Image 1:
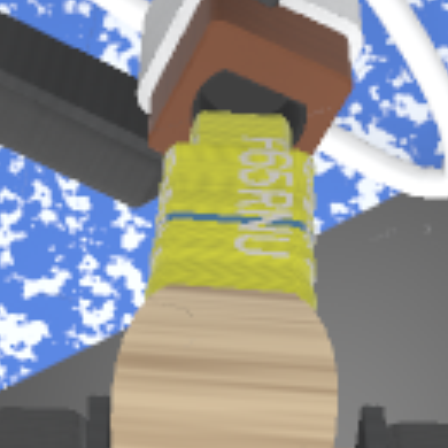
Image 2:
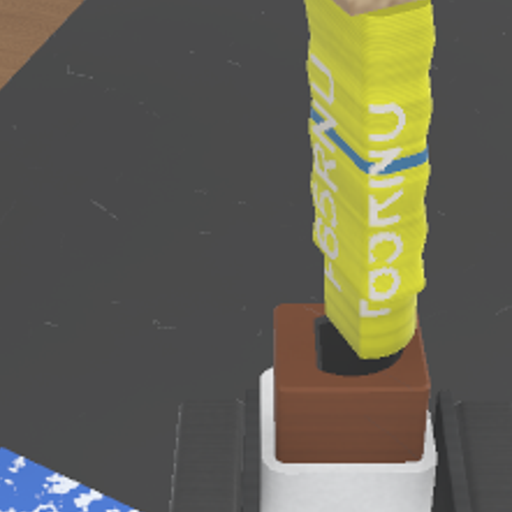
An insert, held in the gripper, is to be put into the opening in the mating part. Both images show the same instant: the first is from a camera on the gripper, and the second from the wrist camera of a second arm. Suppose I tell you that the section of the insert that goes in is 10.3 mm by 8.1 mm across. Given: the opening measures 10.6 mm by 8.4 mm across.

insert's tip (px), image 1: (240, 139)
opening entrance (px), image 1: (248, 115)
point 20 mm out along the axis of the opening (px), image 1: (249, 219)
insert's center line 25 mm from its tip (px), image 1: (233, 257)
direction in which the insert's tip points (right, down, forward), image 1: [0.07, -0.55, 0.83]
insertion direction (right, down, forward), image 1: [0.04, -0.61, 0.79]
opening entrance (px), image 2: (349, 343)
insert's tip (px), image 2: (367, 329)
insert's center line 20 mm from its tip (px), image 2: (367, 166)
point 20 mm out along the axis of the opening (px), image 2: (358, 176)
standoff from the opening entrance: 1.8 mm
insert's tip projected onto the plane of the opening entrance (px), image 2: (366, 343)
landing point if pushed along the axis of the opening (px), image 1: (240, 130)

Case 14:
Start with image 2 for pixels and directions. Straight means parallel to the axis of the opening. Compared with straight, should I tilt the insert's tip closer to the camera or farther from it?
Closer to the camera.

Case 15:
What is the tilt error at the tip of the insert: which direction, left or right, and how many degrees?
Right, 3°

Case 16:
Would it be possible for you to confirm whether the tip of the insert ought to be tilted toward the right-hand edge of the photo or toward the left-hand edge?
It ought to be tilted toward the left-hand edge.

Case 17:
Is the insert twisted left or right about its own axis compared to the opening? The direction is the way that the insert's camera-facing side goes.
right
